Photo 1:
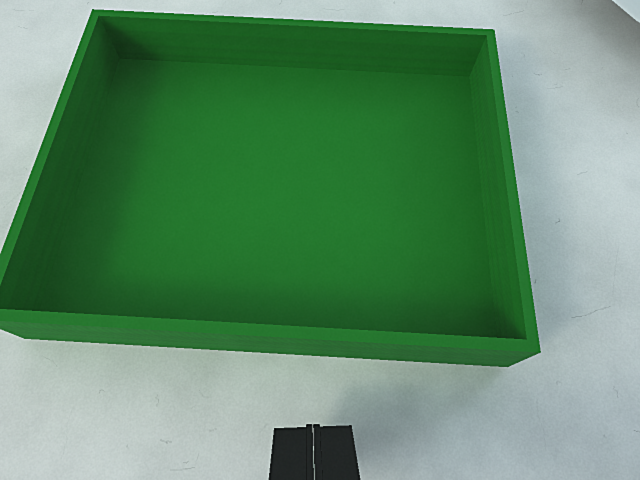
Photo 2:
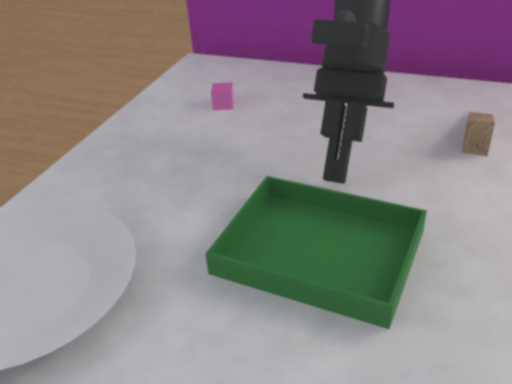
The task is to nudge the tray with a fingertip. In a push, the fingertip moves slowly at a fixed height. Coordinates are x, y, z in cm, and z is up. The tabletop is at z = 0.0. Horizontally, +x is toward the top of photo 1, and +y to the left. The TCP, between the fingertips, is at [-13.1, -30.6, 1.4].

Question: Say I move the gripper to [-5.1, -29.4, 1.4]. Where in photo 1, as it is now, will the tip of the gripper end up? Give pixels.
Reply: [284, 230]

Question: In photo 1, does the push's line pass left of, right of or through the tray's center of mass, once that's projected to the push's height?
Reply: Through it

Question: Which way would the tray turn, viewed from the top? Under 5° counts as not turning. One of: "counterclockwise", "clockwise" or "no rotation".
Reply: no rotation

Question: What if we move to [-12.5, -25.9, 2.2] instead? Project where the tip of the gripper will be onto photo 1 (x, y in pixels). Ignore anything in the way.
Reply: [165, 429]

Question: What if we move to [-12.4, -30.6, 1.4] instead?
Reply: [313, 427]

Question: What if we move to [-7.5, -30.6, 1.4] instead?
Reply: [314, 287]

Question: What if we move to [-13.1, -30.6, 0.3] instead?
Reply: [313, 453]
